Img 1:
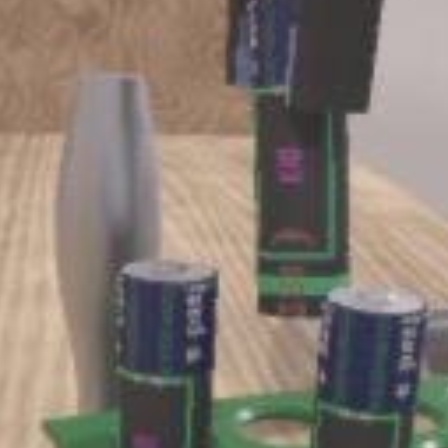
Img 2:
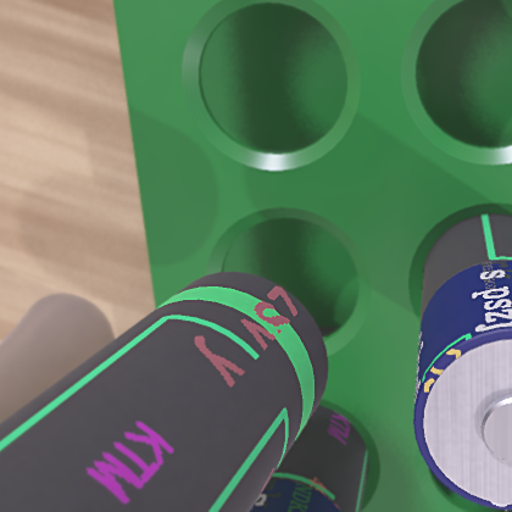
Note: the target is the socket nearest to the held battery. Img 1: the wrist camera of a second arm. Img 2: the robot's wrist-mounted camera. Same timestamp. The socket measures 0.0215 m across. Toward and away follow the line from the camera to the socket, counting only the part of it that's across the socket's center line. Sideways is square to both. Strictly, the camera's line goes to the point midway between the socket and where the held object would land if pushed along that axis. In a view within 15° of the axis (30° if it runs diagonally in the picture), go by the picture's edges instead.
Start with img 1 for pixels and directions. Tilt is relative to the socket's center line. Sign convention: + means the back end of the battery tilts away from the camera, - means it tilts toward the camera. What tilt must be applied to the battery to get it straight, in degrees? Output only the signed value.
-8.7
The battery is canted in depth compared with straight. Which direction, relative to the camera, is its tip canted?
Toward the camera
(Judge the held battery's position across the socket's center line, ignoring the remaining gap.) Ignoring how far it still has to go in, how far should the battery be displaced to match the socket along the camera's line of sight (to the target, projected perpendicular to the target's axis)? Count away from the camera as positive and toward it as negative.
-1 mm
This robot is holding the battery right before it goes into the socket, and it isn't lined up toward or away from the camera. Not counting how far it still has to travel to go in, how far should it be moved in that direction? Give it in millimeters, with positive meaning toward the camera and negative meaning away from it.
+1 mm
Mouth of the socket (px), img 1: (285, 425)
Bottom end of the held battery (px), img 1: (303, 313)
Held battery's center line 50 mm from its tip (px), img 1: (299, 88)
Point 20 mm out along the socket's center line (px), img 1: (292, 342)
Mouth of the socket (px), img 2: (287, 287)
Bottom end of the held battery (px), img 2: (244, 354)
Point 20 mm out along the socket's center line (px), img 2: (257, 346)
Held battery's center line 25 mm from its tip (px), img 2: (125, 480)
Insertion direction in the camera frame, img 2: [0.06, -0.28, 0.96]
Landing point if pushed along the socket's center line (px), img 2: (288, 274)
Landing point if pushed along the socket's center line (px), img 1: (294, 425)
